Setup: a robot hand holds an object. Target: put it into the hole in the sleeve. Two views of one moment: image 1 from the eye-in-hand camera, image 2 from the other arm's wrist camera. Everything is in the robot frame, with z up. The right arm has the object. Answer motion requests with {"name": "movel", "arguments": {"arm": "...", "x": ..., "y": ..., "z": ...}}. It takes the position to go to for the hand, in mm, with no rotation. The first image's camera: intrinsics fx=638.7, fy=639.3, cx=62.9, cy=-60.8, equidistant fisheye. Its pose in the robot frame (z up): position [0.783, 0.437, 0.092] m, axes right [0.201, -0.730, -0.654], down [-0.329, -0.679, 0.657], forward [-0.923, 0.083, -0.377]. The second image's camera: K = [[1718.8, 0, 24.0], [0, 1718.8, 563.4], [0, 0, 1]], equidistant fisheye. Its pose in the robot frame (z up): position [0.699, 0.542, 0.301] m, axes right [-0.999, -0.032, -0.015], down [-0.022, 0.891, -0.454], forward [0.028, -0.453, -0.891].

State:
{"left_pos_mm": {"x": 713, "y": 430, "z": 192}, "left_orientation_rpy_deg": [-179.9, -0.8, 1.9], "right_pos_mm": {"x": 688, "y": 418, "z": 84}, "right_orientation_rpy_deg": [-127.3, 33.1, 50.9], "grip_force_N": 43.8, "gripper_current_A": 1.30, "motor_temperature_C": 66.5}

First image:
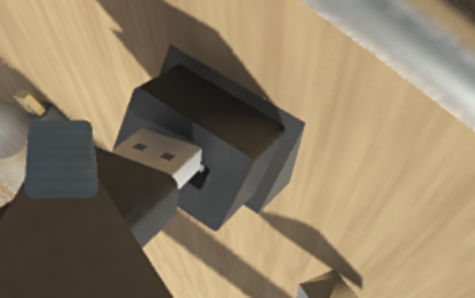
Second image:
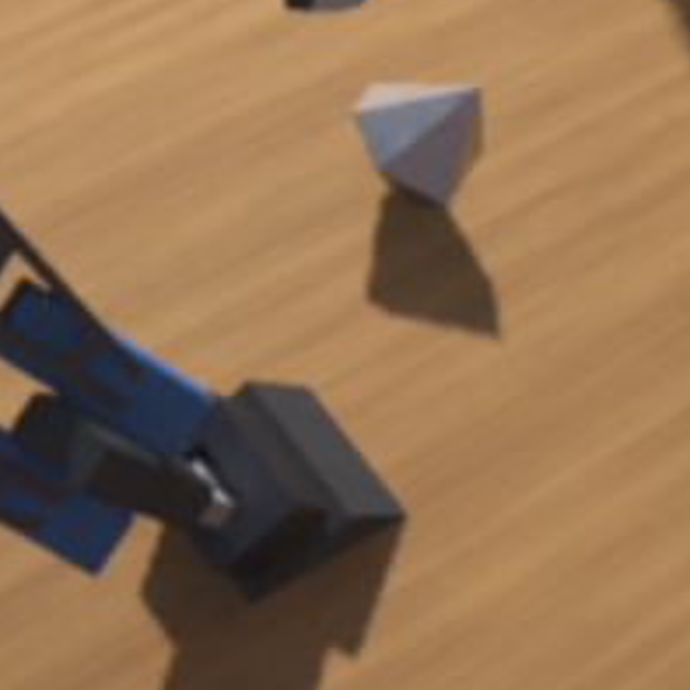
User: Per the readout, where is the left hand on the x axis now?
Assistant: 713 mm

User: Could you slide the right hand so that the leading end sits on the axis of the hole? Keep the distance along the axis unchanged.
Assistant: {"name": "movel", "arguments": {"arm": "right", "x": 687, "y": 416, "z": 86}}

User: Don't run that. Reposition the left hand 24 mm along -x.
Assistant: {"name": "movel", "arguments": {"arm": "left", "x": 689, "y": 430, "z": 192}}
